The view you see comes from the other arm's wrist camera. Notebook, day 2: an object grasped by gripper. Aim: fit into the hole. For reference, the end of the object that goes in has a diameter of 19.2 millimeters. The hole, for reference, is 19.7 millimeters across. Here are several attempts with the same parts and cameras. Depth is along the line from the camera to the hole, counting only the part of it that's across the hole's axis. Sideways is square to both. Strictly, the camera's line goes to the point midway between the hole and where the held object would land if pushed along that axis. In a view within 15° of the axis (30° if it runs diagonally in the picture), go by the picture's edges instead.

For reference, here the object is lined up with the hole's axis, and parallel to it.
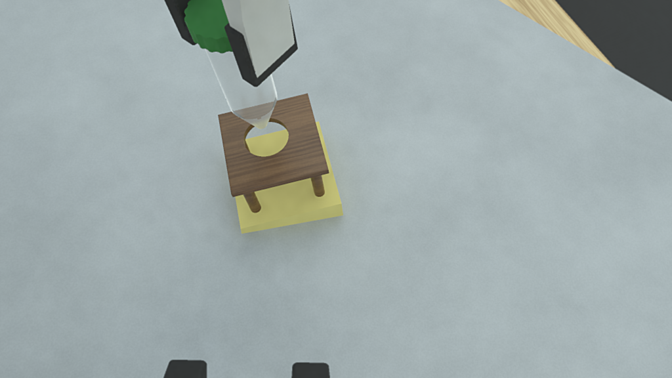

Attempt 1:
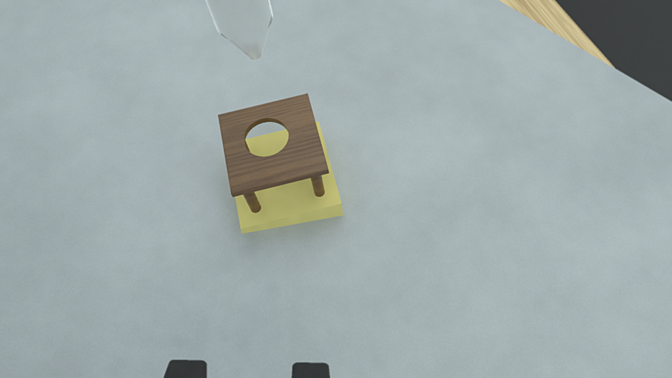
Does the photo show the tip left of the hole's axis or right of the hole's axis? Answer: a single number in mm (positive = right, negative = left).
5.9

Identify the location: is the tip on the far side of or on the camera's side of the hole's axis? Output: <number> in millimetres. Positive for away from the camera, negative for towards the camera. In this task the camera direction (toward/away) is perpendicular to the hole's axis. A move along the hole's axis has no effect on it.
2.0
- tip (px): (255, 54)
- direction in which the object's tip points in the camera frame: [0.08, 0.46, 0.89]

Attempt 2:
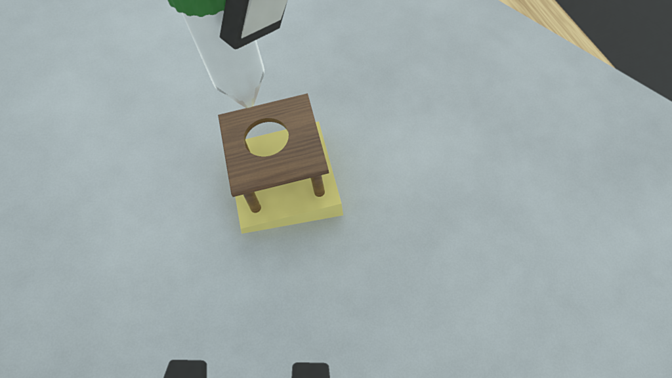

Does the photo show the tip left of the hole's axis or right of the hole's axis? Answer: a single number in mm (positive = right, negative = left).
-2.1

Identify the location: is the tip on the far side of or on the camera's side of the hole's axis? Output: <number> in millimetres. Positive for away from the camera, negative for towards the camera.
-1.4
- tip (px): (248, 103)
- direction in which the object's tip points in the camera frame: [0.07, 0.46, 0.88]

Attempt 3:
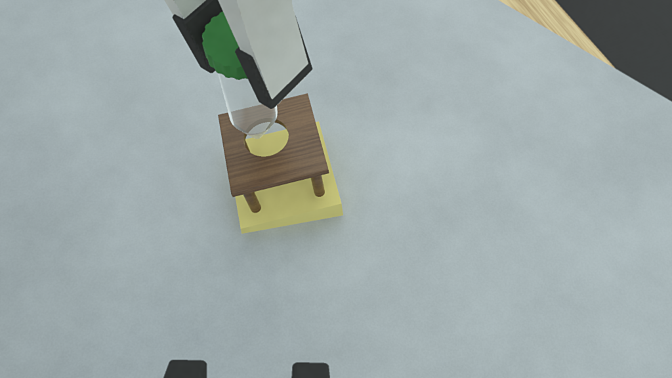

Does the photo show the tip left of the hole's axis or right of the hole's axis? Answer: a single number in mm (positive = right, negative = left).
-3.1
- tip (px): (257, 134)
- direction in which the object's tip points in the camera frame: [-0.05, 0.40, 0.91]

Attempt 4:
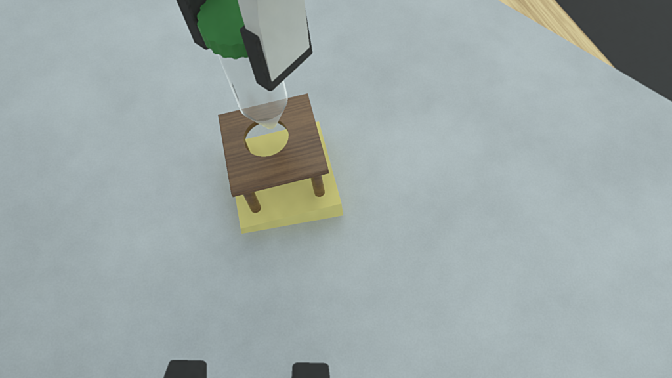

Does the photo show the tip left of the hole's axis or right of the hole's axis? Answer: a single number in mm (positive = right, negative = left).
3.6

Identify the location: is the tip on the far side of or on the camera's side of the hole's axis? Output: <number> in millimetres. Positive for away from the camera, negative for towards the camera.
-1.9
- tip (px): (270, 124)
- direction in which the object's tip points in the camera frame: [0.06, 0.43, 0.90]

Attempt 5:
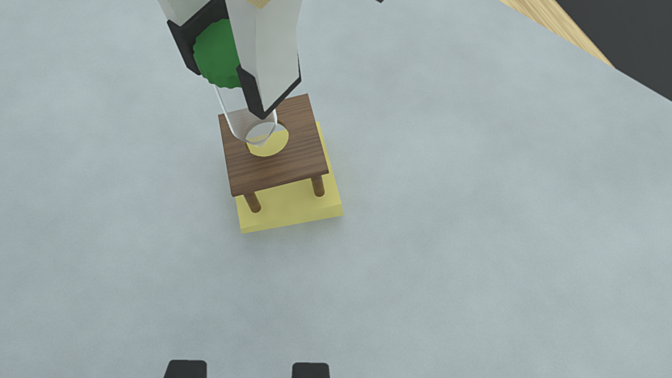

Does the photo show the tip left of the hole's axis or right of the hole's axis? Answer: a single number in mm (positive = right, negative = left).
-3.2

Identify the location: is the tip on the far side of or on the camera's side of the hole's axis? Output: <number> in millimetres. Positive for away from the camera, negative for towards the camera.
-2.0
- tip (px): (259, 142)
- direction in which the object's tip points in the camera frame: [0.02, 0.41, 0.91]

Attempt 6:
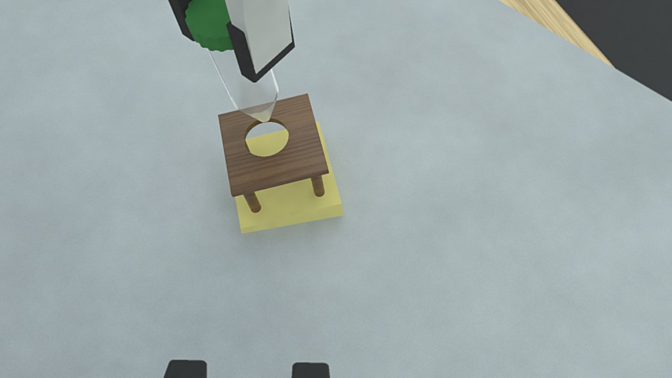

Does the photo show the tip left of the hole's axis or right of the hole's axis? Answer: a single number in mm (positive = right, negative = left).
2.1

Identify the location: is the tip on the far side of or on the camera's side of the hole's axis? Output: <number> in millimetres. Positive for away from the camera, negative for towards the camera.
6.4
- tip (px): (264, 117)
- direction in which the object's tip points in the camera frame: [0.11, 0.44, 0.89]

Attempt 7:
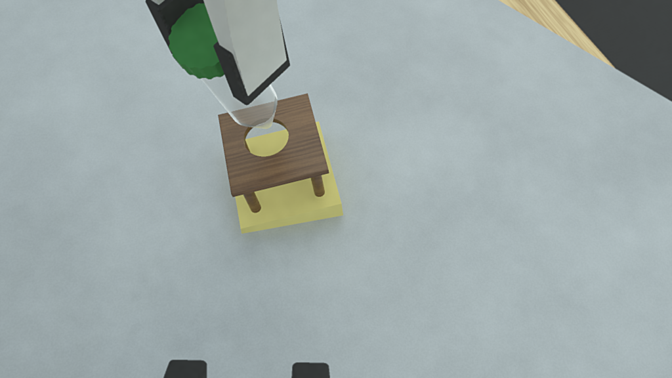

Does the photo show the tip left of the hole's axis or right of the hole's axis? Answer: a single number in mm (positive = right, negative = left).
2.1

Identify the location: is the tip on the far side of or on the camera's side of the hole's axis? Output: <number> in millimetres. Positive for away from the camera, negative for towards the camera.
-1.4
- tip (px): (266, 123)
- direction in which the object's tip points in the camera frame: [0.18, 0.32, 0.93]
